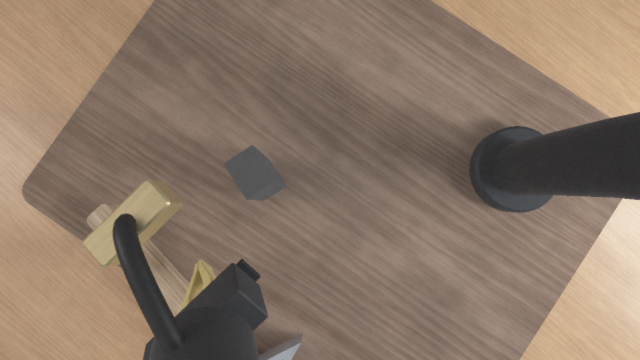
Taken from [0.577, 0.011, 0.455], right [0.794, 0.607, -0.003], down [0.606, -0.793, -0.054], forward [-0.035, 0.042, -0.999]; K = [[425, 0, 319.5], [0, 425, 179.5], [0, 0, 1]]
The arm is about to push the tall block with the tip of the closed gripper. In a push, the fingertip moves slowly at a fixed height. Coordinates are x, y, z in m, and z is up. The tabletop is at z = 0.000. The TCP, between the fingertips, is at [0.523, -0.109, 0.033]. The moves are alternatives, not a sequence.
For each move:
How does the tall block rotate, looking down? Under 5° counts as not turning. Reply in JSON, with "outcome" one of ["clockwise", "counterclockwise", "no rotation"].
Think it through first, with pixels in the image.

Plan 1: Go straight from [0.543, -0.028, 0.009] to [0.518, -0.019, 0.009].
Center of mass: [259, 176]
Path: [272, 212] to [259, 192]
Looking along the push, its line passes 0.013 m left of the center of mass.
Pushing on the left turns it clockwise.
Answer: {"outcome": "clockwise"}

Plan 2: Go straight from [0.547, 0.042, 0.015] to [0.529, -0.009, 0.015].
Center of mass: [259, 176]
Path: [316, 162] to [272, 190]
Looking along the push, its line passes 0.014 m left of the center of mass.
Pushing on the left turns it clockwise.
Answer: {"outcome": "clockwise"}

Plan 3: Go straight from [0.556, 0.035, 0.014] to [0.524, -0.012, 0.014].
Center of mass: [259, 176]
Path: [319, 172] to [267, 190]
Looking along the push, its line passes 0.012 m left of the center of mass.
Pushing on the left turns it clockwise.
Answer: {"outcome": "clockwise"}
